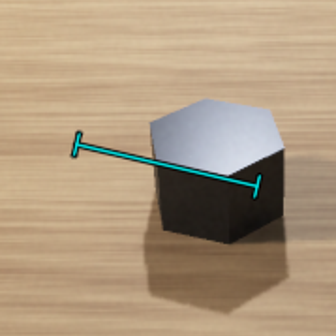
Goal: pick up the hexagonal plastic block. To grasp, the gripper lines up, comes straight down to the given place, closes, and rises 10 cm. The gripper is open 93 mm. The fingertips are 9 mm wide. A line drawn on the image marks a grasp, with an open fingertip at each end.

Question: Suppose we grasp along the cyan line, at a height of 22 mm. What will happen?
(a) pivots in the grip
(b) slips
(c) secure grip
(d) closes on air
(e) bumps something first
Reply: e
